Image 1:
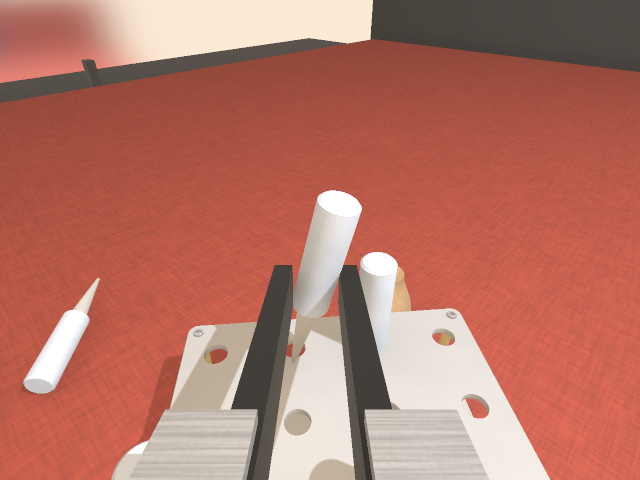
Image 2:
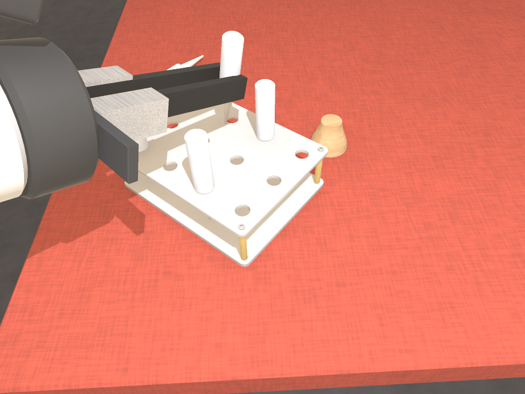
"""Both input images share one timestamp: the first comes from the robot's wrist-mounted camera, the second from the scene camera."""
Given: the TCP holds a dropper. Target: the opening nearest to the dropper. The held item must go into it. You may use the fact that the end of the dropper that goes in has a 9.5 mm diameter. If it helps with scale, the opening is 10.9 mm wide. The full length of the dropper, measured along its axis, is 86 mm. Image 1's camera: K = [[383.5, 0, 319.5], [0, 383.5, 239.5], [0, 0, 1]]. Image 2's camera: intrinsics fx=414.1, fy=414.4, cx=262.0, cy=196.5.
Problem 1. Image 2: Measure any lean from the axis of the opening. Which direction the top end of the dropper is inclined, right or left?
It is inclined to the right.
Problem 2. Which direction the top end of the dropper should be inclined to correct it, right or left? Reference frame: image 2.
It should be inclined to the left.
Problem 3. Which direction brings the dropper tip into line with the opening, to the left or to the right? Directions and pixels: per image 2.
Right
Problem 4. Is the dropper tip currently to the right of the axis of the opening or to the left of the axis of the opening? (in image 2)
Left
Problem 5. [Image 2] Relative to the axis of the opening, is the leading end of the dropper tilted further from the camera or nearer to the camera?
Further
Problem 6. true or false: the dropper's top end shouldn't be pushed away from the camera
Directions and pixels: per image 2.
false
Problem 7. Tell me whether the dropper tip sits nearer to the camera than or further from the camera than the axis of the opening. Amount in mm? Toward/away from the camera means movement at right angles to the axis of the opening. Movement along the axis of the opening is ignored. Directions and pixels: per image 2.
Nearer, 5.1 mm
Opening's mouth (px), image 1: [294, 348]
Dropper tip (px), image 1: [293, 361]
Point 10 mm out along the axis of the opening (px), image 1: [293, 333]
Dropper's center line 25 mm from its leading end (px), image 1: [303, 324]
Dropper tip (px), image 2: [225, 123]
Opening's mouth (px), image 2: [232, 119]
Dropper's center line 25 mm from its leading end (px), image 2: [227, 101]
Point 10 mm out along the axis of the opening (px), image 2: [231, 109]
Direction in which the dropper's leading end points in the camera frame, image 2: [-0.14, 0.53, 0.84]
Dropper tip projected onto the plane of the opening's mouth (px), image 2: [225, 123]
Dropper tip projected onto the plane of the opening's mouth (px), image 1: [293, 362]
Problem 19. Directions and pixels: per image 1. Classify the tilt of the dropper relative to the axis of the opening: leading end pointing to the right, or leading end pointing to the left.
Left
